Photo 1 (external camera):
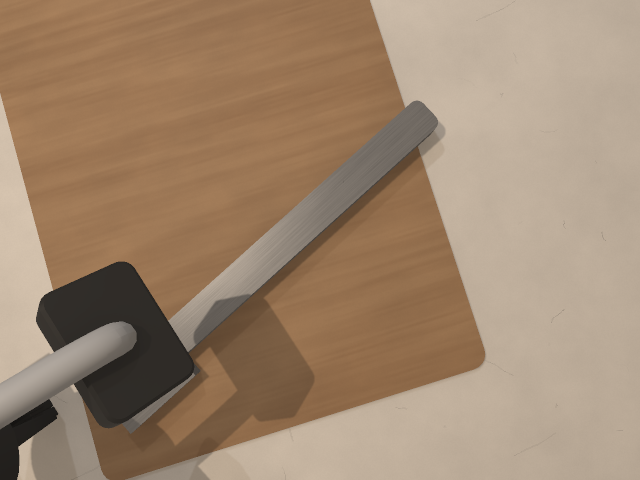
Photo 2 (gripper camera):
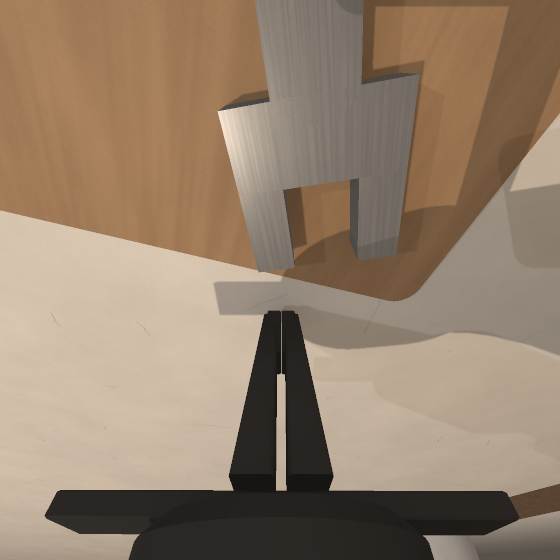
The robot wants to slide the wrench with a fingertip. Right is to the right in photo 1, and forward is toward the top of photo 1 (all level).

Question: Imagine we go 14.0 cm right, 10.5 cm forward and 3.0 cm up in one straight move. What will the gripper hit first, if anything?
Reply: The wrench
